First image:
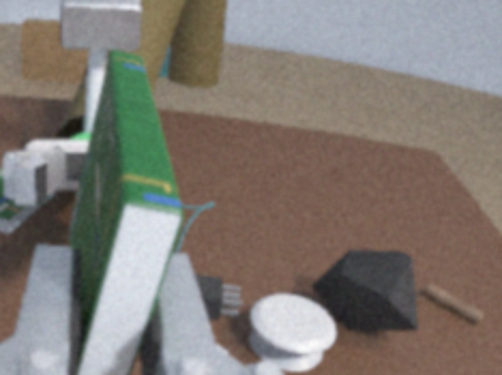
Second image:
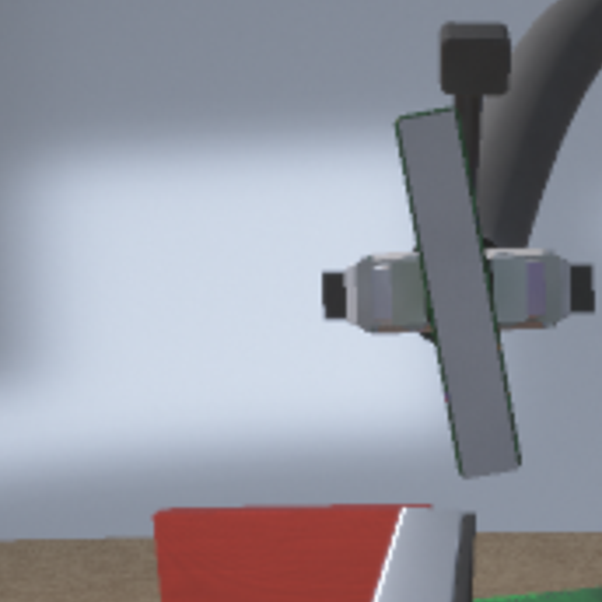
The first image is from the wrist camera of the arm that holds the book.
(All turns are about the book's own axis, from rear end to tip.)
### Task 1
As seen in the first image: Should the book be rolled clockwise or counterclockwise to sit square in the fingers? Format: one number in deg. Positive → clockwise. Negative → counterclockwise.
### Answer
-8
